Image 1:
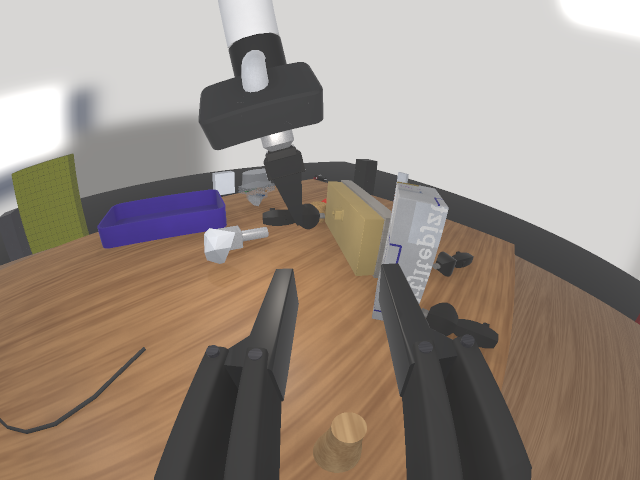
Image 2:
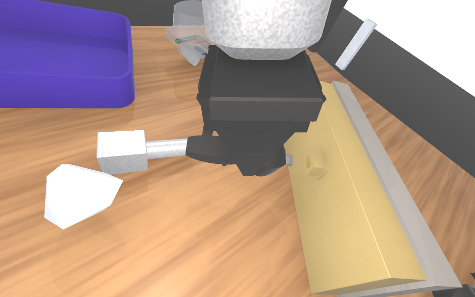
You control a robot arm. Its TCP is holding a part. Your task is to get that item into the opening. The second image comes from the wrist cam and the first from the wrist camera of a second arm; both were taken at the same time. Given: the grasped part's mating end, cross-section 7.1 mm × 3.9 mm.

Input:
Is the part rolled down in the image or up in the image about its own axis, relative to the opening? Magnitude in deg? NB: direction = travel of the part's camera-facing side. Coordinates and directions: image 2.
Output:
Unclear from this view: probably between 16° up and 22° down. I'd look again from closer, or from another side.

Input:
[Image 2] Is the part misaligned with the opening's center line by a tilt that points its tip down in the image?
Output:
No

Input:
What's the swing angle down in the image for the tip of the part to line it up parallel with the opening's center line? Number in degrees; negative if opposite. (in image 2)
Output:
2

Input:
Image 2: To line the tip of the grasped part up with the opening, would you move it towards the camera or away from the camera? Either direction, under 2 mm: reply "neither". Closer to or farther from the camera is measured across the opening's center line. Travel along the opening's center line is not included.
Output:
Towards

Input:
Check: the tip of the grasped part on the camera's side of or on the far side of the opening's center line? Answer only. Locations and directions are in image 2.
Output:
Far side

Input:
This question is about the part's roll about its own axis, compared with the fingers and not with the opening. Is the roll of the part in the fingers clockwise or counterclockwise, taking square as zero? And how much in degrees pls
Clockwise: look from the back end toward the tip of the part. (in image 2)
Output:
Can't tell exactly from this view: somewhere between 26° clockwise and 12° counterclockwise. A closer look or another angle would help.
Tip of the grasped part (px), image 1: [324, 215]
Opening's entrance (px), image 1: [333, 213]
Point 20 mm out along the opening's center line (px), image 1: [314, 213]
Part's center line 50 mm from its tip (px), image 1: [275, 217]
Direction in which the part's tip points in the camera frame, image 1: [0.97, -0.06, 0.23]
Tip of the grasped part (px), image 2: [291, 160]
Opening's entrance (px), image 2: [307, 162]
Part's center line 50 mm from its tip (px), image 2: [210, 149]
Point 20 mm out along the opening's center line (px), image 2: [277, 156]
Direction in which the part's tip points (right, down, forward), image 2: [0.97, 0.14, 0.21]
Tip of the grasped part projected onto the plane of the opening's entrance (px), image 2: [304, 162]
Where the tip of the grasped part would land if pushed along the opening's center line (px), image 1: [332, 215]
